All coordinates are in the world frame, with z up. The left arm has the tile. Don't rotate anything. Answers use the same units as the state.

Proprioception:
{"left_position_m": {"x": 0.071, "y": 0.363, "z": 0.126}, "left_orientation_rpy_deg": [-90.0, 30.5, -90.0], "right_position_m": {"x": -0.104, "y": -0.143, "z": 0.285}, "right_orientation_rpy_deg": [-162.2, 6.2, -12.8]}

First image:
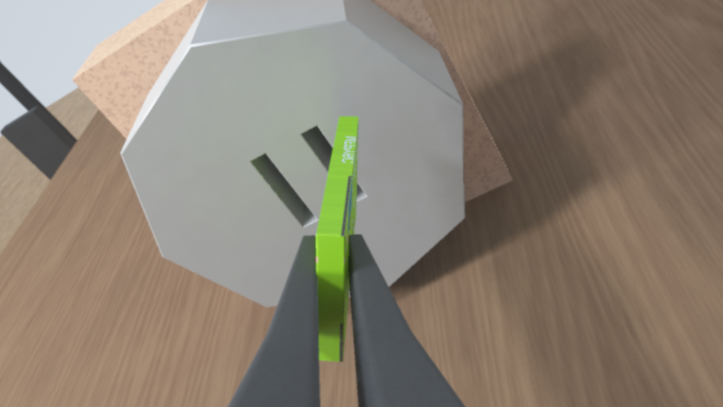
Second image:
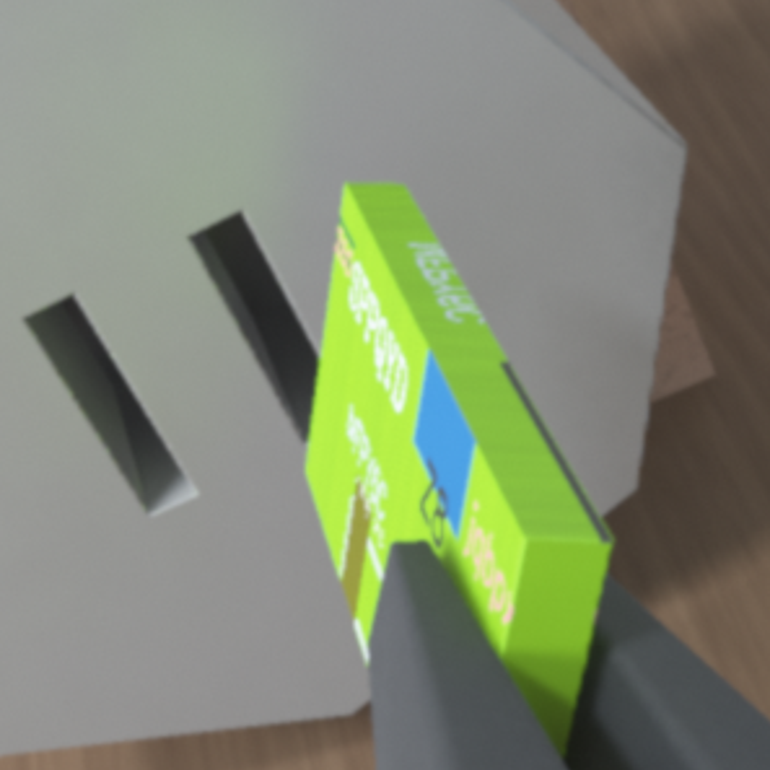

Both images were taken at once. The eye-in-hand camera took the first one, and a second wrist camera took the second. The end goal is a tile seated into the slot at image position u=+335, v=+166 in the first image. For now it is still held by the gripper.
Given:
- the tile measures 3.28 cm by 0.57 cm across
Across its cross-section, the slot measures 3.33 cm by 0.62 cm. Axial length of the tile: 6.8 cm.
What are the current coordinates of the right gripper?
{"x": -0.104, "y": -0.143, "z": 0.285}

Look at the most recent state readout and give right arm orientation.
[-162.2, 6.2, -12.8]
